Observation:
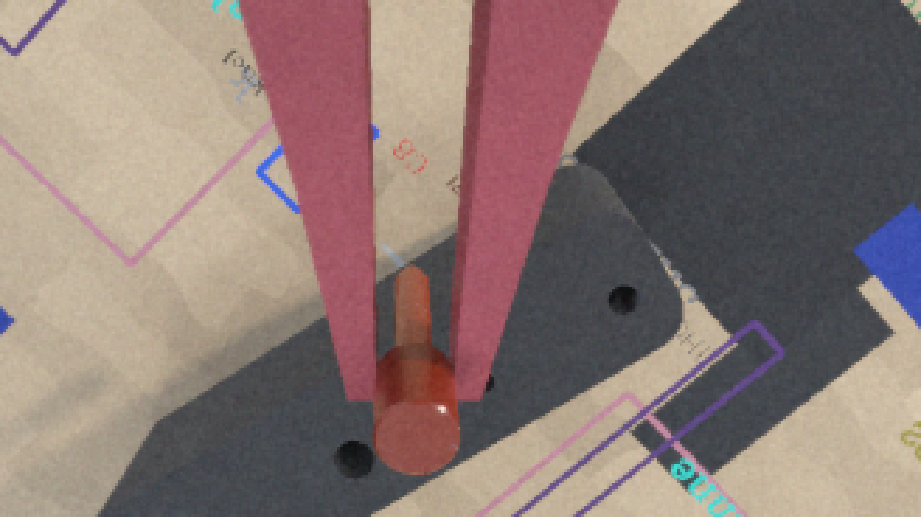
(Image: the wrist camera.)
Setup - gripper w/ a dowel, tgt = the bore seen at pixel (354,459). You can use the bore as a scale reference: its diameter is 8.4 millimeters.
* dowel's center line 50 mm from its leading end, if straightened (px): (401, 362)
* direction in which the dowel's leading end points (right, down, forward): [0.00, -0.46, 0.89]
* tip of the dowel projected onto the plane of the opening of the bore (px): (411, 274)
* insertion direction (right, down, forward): [0.04, -0.33, 0.94]
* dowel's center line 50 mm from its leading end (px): (415, 404)

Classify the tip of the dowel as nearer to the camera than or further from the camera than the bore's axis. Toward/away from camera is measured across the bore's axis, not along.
nearer
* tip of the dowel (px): (411, 275)

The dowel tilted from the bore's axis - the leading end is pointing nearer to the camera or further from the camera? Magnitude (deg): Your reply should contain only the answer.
nearer, 8 deg

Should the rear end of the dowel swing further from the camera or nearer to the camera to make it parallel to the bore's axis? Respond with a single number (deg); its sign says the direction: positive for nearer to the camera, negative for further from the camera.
8

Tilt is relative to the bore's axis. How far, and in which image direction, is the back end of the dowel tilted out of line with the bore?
4° to the right

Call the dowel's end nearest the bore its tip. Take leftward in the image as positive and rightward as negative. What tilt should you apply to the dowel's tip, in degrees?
-4°
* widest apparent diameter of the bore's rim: 41 px
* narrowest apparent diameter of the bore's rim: 37 px
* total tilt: 8 deg
